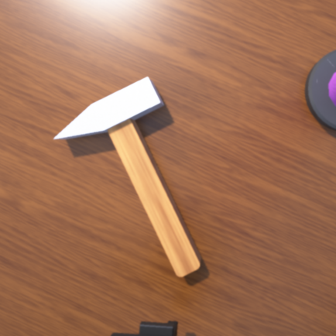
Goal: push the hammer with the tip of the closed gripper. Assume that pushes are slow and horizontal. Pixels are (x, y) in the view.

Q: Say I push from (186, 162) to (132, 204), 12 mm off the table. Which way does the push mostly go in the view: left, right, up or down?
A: left

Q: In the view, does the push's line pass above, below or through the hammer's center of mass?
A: Below it

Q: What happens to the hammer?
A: It slides, and turns clockwise by about 25° (seen from above).
